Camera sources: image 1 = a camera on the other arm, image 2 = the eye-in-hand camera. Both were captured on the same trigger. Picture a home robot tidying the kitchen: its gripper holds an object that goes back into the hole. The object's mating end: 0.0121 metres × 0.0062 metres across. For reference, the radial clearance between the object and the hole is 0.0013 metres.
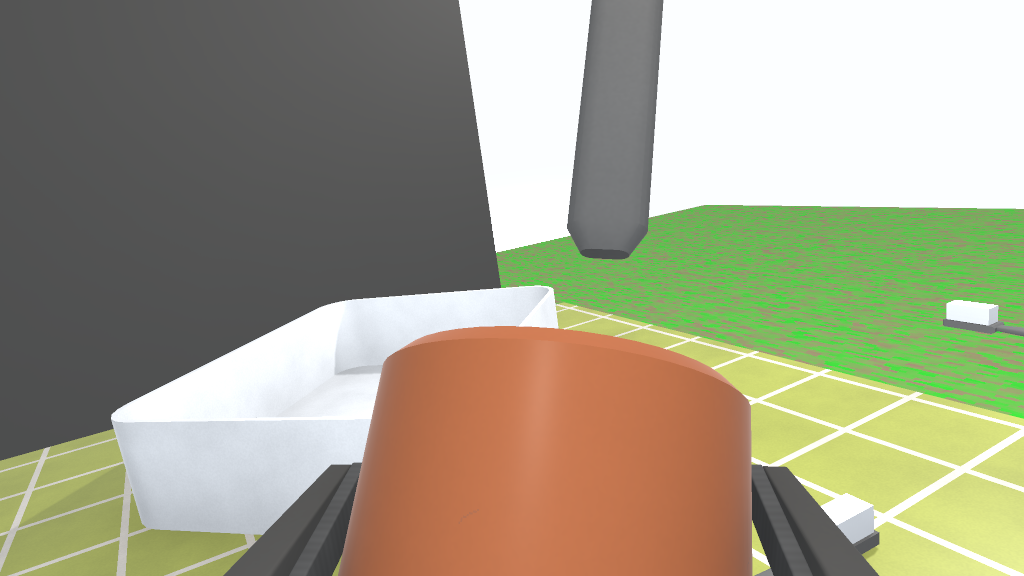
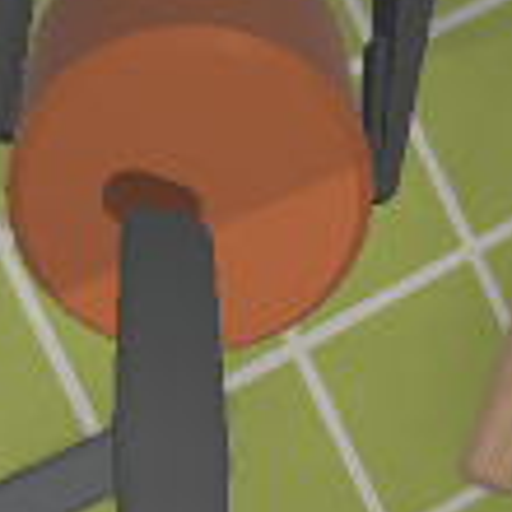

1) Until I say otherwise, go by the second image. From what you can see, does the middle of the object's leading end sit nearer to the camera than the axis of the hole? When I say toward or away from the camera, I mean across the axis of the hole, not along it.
Yes

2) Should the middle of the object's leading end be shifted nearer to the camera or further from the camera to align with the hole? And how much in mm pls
Further, 7 mm

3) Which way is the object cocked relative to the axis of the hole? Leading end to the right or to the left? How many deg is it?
Left, 0.6°

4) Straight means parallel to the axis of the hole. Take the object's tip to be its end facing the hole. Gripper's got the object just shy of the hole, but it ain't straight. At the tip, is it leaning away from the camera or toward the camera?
Away

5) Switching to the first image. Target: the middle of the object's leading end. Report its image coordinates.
(604, 254)

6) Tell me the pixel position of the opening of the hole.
(597, 388)

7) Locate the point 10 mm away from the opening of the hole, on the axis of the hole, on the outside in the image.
(602, 325)

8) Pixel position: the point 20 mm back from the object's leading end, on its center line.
(614, 137)

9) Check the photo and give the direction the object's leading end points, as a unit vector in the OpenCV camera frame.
[-0.13, 0.94, -0.31]

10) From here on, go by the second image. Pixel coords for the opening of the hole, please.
(152, 203)

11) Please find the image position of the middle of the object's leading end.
(166, 223)

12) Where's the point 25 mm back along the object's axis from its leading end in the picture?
(168, 308)

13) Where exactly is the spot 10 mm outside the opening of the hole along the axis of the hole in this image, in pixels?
(151, 237)

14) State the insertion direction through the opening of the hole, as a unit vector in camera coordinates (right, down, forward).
[0.02, -0.42, 0.91]

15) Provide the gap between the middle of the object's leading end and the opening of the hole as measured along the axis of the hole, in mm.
19 mm

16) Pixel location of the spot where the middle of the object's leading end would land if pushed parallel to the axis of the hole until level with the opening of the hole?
(167, 161)

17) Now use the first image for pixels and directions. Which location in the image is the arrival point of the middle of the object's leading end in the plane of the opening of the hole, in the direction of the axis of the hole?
(594, 375)

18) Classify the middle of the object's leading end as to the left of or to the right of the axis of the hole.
Left

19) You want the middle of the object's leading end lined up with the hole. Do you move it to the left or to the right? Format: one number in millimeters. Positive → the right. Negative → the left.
1
